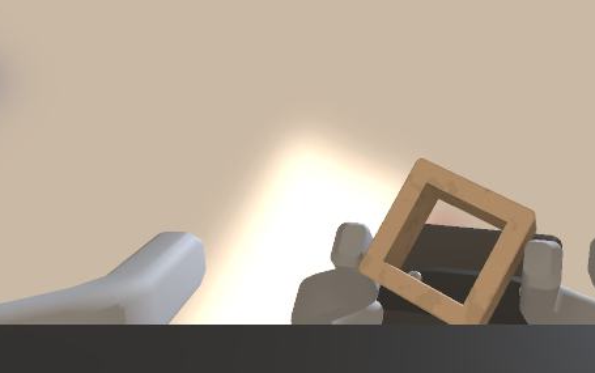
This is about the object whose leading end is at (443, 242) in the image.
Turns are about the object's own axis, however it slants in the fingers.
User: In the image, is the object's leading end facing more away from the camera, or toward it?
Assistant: Toward
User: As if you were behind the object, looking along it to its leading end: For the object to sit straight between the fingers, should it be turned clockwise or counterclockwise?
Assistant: Clockwise
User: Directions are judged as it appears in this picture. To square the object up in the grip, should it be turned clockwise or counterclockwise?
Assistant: Counterclockwise
